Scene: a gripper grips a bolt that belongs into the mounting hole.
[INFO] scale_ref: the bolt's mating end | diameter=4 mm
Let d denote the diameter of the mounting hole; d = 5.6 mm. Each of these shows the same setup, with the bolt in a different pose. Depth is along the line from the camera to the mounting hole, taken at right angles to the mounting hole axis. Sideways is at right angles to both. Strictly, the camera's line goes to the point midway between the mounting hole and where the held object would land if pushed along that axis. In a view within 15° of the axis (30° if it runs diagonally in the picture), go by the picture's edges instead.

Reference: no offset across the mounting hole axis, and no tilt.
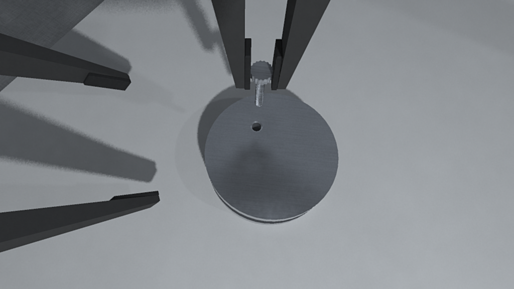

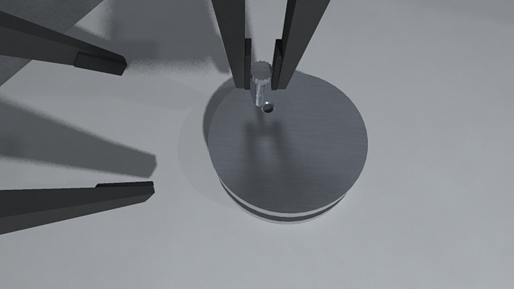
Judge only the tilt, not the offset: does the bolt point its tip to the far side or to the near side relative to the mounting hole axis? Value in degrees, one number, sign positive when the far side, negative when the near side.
+4.6
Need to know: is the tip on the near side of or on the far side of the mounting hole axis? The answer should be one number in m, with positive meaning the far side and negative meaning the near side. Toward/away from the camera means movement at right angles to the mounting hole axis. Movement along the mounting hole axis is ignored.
+0.002
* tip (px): [258, 103]
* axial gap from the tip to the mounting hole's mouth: 0.002 m

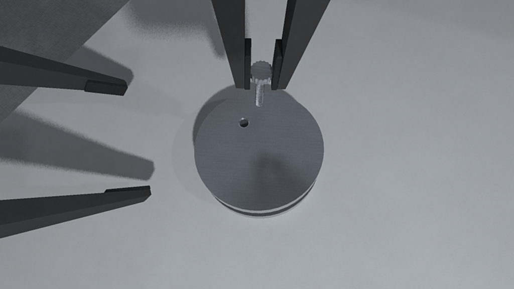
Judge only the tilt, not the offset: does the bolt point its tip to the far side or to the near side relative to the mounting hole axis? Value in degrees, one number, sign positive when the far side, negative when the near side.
+3.1
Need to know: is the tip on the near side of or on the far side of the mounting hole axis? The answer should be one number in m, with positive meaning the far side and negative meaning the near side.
-0.008
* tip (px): [258, 103]
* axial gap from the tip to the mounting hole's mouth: 0.032 m

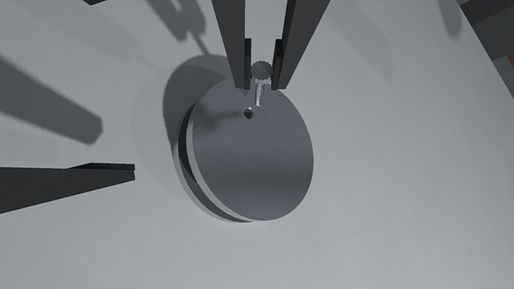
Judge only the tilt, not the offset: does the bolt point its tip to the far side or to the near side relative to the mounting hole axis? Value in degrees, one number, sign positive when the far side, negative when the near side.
+24.7
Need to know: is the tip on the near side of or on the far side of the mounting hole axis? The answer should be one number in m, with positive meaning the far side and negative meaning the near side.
+0.002
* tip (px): [258, 103]
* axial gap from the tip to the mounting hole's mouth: 0.008 m

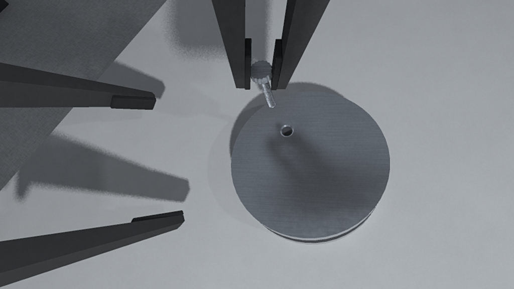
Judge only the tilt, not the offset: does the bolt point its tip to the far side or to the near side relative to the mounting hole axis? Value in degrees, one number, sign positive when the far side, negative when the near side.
0.0
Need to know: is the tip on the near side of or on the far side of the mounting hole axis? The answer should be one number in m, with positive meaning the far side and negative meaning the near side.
+0.011
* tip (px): [271, 104]
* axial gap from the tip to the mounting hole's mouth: 0.011 m

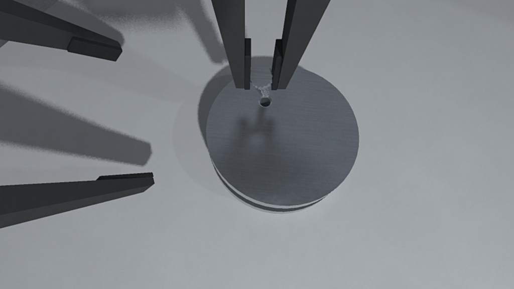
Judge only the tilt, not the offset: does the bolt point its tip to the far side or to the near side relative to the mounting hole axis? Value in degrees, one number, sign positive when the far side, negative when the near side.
+16.2
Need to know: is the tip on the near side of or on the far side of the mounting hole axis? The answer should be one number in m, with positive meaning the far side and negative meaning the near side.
+0.002
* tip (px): [265, 93]
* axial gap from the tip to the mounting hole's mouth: 0.004 m

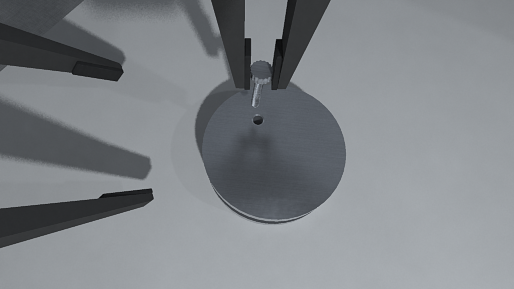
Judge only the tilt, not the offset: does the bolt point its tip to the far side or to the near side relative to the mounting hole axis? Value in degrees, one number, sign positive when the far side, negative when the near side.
-2.4
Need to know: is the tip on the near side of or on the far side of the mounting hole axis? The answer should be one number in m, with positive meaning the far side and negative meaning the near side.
+0.001
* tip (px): [254, 104]
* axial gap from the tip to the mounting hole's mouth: 0.016 m

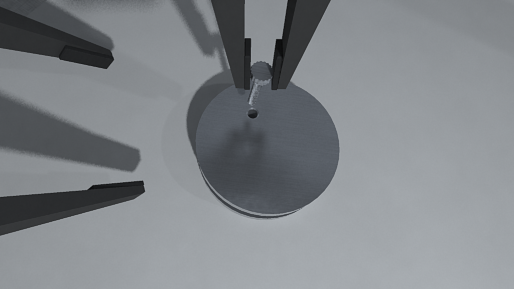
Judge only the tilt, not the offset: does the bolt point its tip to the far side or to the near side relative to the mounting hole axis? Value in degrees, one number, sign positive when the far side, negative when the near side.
0.0
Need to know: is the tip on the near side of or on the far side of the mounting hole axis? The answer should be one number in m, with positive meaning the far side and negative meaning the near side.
0.000
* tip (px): [251, 101]
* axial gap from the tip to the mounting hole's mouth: 0.013 m
